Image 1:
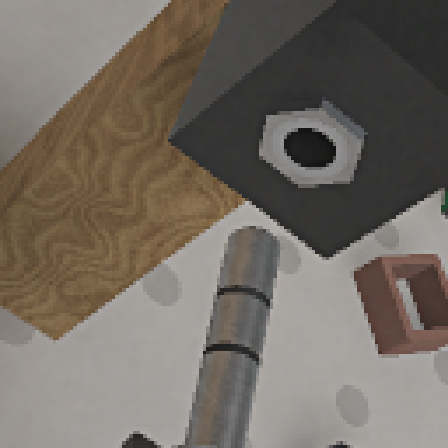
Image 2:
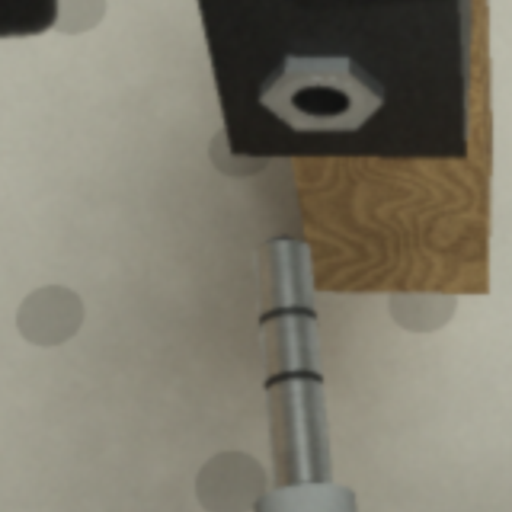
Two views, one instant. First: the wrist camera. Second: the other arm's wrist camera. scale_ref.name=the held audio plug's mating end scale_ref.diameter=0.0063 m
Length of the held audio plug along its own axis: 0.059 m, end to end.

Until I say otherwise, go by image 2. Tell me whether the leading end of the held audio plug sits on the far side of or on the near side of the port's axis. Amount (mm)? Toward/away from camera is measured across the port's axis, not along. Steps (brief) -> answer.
Image 2: tip at [281, 244], port at [321, 101]
Image 1: tip at [255, 237], port at [309, 148]
Let g be the gap along the axis, d the offset away from image 2's camera, and s the offset to the right in image 2
s ≈ -3.2 mm
In image 2 it looks 16.4 mm out along the axis: 0.85 g + 0.53 d = 16.4
In image 1 it looks -2.9 mm across the axis (right is positive): -0.58 d + 0.81 s = -2.9
Solving: g = 19.0 mm, d = 0.5 mm
Final answer: 0.5 mm to the far side

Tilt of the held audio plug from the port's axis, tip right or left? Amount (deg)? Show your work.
Tip at [281, 244]
20 mm back along its center line: [296, 411]
If it were straight, that would be at [267, 408]
The difference has a component of 29.3 px right
At about 9.32 px/mm, that's 29.3 / 9.32 = 3.1 mm
Its rear end leans asin(3.1 / 20) = 9° that way, so its tip points left
Final answer: 9 degrees left

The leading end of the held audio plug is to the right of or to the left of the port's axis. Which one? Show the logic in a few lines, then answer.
Tip at [281, 244], port at [321, 101]
Gap along the axis ≈ 19.0 mm
Pushed straight in, it lands at [293, 101]
Its miss has a component of 27.9 px left
Scale that way ≈ 8.59 px/mm
Offset = 27.9 / 8.59 = 3.2 mm
Final answer: left

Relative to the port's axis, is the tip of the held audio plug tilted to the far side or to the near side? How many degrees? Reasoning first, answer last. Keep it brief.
If it were straight, the held audio plug would be seen about 62° from end-on
It's seen about 65° from end-on
Its rear end leans 65 - 62 = 3° to the far side, so its tip points to the near side
Final answer: 3 degrees to the near side

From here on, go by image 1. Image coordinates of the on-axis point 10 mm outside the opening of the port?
[293, 201]

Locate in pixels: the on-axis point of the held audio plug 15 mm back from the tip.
[234, 345]

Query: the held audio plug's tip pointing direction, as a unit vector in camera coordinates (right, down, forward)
[0.18, -0.89, 0.41]

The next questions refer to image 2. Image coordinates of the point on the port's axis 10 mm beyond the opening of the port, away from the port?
[315, 175]

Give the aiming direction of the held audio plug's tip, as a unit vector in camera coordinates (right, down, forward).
[-0.12, -0.86, 0.49]

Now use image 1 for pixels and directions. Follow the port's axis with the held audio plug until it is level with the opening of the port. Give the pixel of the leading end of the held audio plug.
[290, 133]
